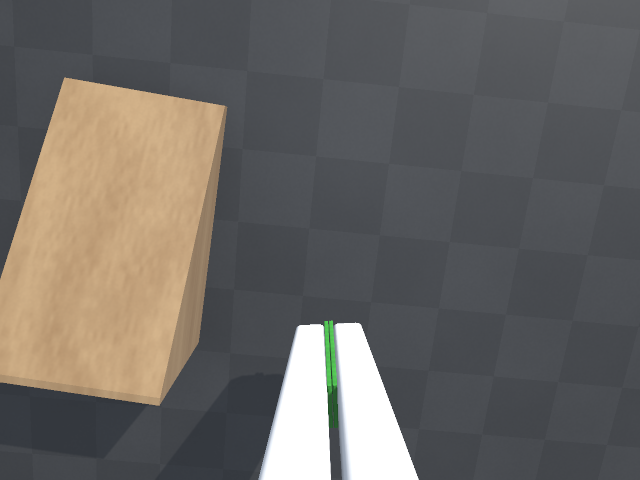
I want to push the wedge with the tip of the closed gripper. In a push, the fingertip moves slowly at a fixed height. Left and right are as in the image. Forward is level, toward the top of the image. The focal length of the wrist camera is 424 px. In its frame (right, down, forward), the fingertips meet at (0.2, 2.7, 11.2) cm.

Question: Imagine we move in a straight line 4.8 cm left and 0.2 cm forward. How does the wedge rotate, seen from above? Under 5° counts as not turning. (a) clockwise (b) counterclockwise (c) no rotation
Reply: a

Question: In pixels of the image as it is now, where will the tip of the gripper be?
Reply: (143, 333)

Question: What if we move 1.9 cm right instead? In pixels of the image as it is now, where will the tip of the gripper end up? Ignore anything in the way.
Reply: (401, 340)

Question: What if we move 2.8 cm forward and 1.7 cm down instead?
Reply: (328, 225)

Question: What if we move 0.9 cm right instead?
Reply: (362, 340)

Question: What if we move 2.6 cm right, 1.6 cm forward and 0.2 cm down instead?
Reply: (430, 280)

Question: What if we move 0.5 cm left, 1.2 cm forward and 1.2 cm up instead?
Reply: (308, 312)
